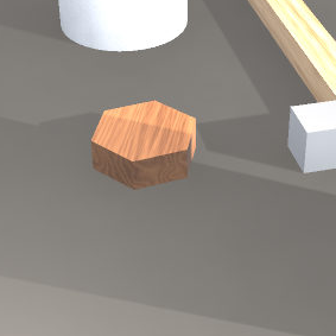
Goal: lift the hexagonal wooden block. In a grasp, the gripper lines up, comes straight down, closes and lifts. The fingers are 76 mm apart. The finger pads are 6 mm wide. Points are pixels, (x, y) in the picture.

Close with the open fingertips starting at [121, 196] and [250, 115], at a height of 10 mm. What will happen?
A finger catches its edge, and pushes it aside.
